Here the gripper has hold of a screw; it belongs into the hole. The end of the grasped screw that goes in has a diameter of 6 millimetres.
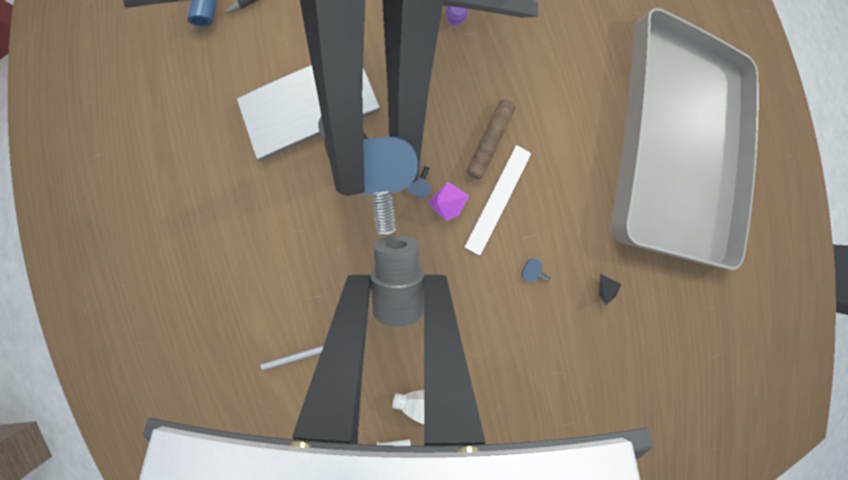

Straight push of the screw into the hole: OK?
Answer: Not yet. Swing the screw's back end 4 degrees right and 3 degrees toward the camera, pivoting on its tip. Shift the screw 2.9 mm right and 1.1 mm toward the camera. Then push it straight in.
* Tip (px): (386,231)
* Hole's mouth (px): (396,244)
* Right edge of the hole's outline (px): (407,244)
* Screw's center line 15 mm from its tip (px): (380,182)
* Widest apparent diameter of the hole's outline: 22 px
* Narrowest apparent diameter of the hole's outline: 9 px
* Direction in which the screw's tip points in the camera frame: [0.08, 0.93, 0.35]
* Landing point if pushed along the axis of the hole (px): (386,243)
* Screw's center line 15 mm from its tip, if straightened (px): (384,182)
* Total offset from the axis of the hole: 3.1 mm
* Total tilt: 5 degrees
